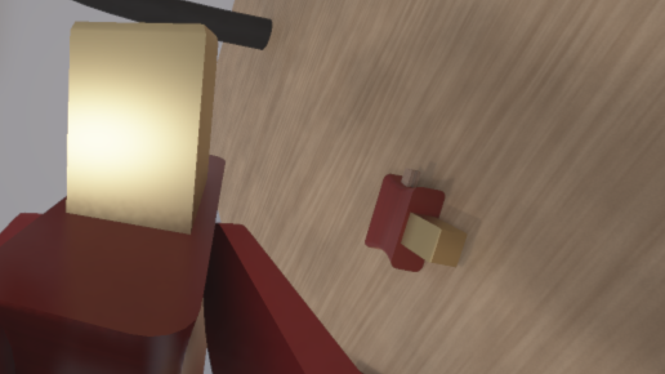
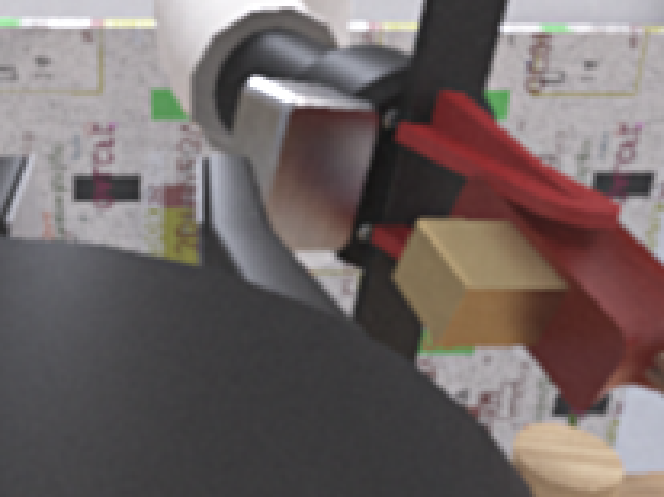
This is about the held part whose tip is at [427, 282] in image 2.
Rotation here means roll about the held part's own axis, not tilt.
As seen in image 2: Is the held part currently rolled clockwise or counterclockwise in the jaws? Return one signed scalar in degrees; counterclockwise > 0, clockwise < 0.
-15
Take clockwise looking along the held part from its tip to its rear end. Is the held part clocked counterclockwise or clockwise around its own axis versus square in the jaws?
clockwise
